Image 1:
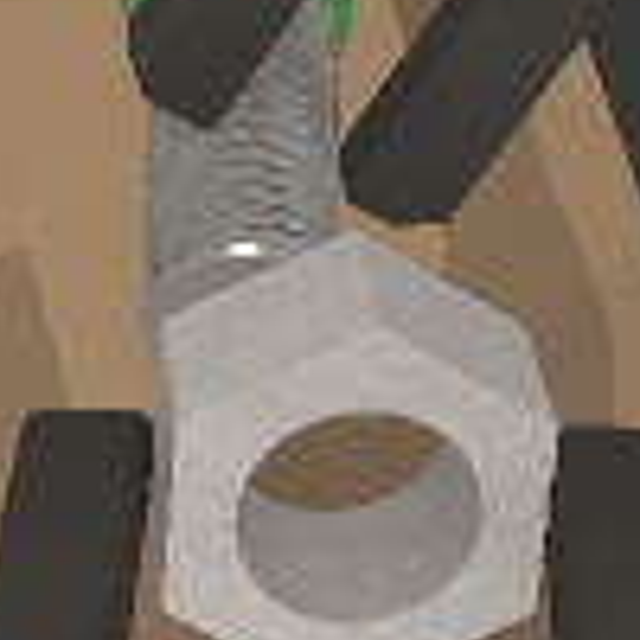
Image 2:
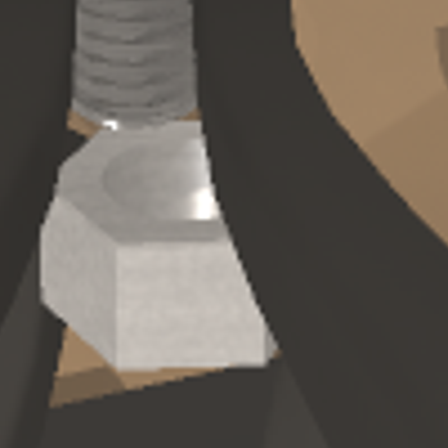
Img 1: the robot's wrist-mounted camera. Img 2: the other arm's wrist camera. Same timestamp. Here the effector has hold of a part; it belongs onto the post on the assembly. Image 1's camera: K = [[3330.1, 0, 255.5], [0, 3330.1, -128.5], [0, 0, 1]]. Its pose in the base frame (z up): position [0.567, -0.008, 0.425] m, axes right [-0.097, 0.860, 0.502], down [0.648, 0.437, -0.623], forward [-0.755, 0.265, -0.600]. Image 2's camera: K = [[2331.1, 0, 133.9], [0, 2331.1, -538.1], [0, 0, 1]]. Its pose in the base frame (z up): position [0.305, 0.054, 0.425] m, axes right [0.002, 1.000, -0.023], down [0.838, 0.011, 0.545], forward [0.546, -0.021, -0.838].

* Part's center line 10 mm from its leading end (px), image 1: (358, 516)
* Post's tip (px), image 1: (247, 334)
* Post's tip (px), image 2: (133, 86)
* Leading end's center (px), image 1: (334, 411)
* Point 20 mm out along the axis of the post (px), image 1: (253, 582)
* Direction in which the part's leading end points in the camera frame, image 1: [-0.10, -0.38, 0.92]
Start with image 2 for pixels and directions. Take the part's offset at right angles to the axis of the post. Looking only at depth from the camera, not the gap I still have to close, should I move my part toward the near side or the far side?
Toward the far side.
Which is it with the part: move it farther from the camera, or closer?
Move it farther from the camera, 2.4 mm.
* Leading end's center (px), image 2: (182, 178)
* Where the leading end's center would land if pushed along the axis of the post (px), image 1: (330, 333)
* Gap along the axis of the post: 6.7 mm
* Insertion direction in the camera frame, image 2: [0.00, -0.94, -0.35]
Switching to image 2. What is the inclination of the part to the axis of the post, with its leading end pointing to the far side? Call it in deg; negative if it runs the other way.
8
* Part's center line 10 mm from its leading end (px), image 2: (182, 294)
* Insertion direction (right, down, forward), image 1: [-0.02, -0.49, 0.87]
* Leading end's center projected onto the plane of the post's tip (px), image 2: (183, 105)
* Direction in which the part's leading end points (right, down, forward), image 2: [0.00, -0.98, -0.21]
